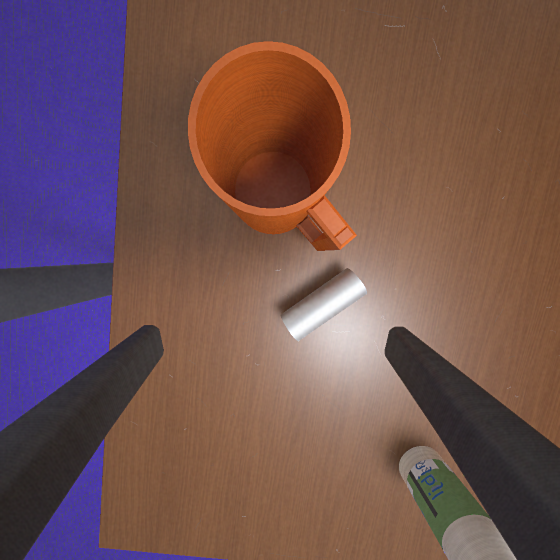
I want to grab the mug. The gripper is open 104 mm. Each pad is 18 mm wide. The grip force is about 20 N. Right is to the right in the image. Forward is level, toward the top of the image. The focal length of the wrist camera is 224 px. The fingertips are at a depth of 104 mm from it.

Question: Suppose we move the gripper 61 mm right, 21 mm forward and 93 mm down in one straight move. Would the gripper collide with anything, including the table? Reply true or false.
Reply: false

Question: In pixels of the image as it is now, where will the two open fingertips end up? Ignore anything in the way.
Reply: (286, 274) and (405, 276)

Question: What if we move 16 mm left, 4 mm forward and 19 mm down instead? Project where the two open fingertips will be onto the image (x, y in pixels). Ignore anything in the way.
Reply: (150, 318) and (341, 319)

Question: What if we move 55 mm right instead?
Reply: (281, 339) and (502, 340)

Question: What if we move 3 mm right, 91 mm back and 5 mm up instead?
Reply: (174, 524) and (386, 522)

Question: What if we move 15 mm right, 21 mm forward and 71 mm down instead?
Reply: (227, 277) and (362, 278)
